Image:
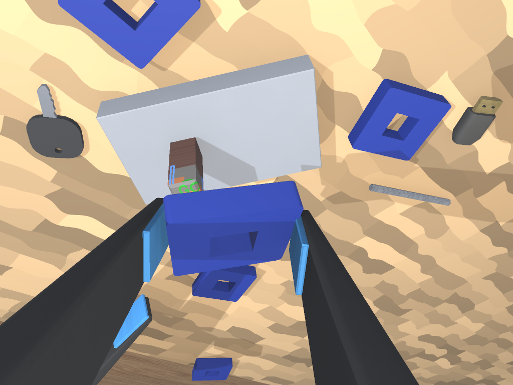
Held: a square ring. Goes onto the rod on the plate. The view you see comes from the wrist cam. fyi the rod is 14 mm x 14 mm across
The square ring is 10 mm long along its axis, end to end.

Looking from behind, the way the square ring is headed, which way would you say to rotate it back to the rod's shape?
Counterclockwise.
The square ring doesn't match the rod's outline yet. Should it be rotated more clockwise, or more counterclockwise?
It should be rotated more counterclockwise.
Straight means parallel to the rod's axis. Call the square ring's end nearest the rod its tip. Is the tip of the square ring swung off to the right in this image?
No.
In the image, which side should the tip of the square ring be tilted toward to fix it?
Right
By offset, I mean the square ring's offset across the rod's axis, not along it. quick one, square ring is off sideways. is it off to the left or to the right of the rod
to the right
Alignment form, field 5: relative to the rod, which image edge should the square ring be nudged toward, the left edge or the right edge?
Left edge
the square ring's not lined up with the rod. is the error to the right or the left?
to the right
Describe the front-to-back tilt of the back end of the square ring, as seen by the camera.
Leaning away from the camera
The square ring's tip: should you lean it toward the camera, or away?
away
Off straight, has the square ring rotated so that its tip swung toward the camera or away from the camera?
Toward the camera
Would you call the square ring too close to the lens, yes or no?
Yes
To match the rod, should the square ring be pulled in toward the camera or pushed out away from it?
Pushed out
